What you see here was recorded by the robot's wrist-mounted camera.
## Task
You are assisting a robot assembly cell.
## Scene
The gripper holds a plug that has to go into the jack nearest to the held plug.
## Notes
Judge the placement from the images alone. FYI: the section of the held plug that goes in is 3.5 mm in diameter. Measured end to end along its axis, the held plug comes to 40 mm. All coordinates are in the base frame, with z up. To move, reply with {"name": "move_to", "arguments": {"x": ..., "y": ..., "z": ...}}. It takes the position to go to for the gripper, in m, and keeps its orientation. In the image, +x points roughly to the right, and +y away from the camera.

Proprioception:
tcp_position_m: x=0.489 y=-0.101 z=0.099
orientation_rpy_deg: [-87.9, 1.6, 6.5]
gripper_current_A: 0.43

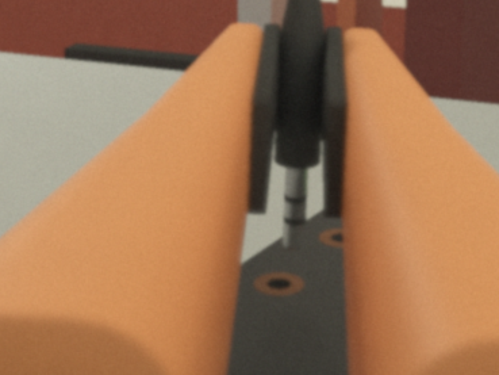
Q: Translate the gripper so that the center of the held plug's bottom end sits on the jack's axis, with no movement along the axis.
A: {"name": "move_to", "arguments": {"x": 0.487, "y": -0.100, "z": 0.099}}
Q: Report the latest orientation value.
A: [-87.9, 1.6, 6.5]
